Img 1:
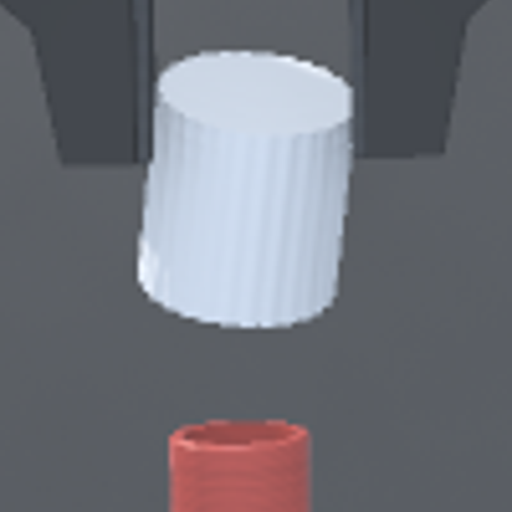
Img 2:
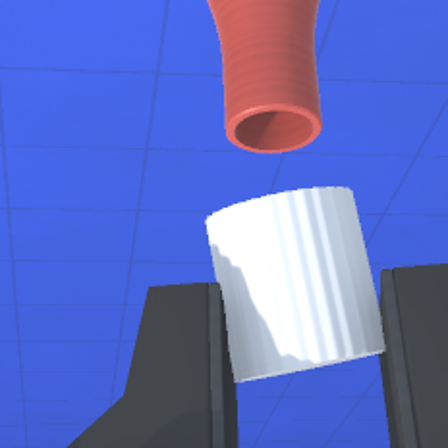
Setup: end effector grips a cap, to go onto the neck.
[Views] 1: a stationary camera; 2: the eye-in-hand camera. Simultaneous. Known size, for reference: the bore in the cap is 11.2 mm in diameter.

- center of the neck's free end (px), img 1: [239, 433]
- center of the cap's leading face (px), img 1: [236, 283]
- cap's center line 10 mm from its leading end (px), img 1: [249, 164]
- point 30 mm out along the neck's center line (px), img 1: [230, 42]
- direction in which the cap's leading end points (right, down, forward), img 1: [-0.08, 0.84, 0.54]
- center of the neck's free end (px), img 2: [274, 130]
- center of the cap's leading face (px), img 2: [279, 206]
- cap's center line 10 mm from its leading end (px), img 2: [299, 305]
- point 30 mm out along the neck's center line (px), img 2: [294, 405]
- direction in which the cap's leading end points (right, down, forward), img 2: [-0.19, -0.93, 0.32]
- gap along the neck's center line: 11.0 mm
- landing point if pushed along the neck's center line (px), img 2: [272, 113]
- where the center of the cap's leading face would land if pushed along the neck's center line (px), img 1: [239, 424]
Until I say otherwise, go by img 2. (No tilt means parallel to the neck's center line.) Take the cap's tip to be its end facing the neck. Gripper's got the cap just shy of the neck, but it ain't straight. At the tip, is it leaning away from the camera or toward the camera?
Toward
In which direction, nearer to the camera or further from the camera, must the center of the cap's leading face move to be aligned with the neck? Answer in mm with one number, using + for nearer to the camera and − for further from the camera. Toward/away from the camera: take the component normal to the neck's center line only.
-3.7
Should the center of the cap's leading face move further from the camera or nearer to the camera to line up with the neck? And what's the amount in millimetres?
3.7 mm further
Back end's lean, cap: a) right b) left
a
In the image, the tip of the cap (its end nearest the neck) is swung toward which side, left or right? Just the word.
left
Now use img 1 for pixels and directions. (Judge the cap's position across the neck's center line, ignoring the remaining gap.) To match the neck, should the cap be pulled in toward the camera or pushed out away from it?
Pulled in
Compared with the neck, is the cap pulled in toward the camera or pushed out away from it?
Pushed out
